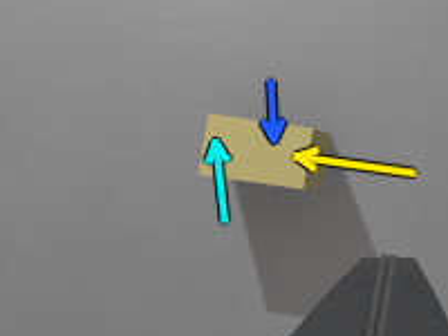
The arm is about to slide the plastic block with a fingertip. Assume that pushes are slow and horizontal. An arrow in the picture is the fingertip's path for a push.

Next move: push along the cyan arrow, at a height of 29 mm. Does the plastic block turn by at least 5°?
Yes.
